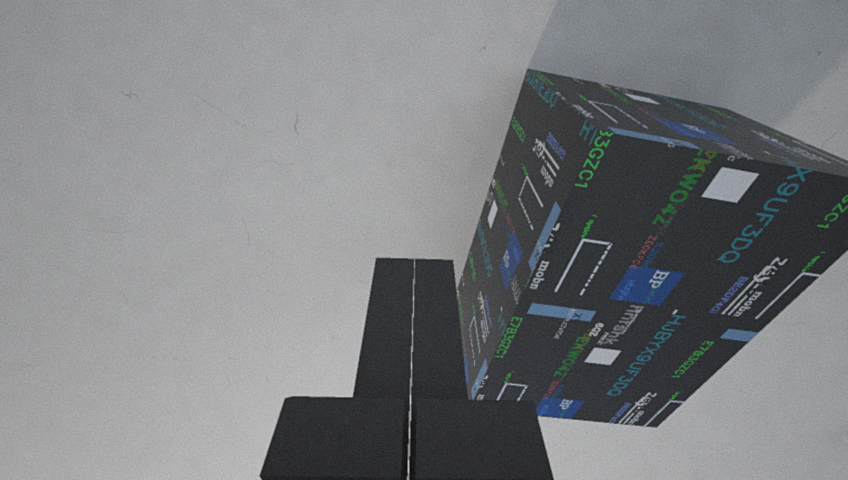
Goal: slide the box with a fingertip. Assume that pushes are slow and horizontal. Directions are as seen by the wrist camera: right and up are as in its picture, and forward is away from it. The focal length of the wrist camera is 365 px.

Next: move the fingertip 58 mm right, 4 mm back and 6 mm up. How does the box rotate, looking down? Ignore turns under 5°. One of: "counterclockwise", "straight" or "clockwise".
clockwise
